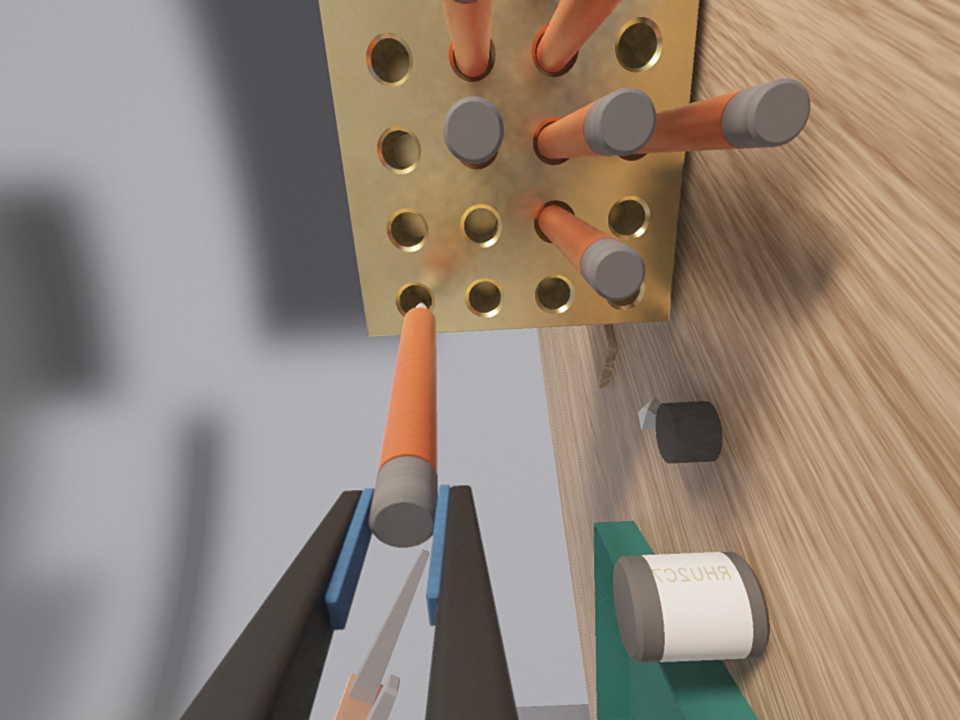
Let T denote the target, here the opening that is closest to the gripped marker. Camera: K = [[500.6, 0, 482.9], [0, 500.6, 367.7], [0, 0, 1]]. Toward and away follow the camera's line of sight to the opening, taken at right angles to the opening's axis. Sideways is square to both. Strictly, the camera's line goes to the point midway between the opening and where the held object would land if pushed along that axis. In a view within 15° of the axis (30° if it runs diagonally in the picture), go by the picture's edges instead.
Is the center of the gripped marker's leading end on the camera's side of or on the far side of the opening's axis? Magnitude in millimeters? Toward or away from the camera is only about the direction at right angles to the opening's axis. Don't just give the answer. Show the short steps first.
Leading end at (421, 303), opening at (415, 301)
Gap along the axis ≈ 8.7 mm
Pushed straight in, it lands at (423, 298)
Its miss has a component of 6.3 px towards the camera
Scale that way ≈ 2.0 px/mm
Offset = 6.3 / 2.0 = 3.2 mm
Final answer: 3.2 mm to the camera's side
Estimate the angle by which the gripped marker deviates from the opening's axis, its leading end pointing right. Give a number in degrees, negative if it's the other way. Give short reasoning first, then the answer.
Leading end at (421, 303)
50 mm back along its center line: (418, 343)
If it were straight, that would be at (407, 338)
The difference has a component of 12.1 px right
At about 2.71 px/mm, that's 12.1 / 2.71 = 4.5 mm
Its rear end leans asin(4.5 / 50) = 5° that way, so its leading end points left
Final answer: -5
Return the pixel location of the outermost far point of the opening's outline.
(409, 316)
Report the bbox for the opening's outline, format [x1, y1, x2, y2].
[398, 285, 431, 317]
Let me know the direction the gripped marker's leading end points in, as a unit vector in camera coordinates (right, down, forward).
[-0.09, -0.41, 0.91]
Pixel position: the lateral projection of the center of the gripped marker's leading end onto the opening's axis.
(413, 306)
